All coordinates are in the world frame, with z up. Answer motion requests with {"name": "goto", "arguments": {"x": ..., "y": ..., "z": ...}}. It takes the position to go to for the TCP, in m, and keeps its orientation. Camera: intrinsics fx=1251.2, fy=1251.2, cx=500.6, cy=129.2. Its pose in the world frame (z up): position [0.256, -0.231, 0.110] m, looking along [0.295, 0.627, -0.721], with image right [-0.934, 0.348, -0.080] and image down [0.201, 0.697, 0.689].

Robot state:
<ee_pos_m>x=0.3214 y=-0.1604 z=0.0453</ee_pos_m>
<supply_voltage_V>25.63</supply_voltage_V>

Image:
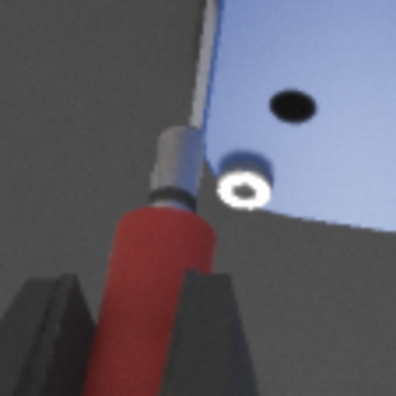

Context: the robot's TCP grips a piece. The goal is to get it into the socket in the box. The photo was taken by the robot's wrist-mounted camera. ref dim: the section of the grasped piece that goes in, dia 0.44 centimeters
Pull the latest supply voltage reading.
25.63 V

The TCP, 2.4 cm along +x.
{"name": "goto", "arguments": {"x": 0.3454, "y": -0.1604, "z": 0.0453}}

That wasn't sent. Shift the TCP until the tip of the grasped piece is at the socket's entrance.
{"name": "goto", "arguments": {"x": 0.3127, "y": -0.1562, "z": 0.0388}}
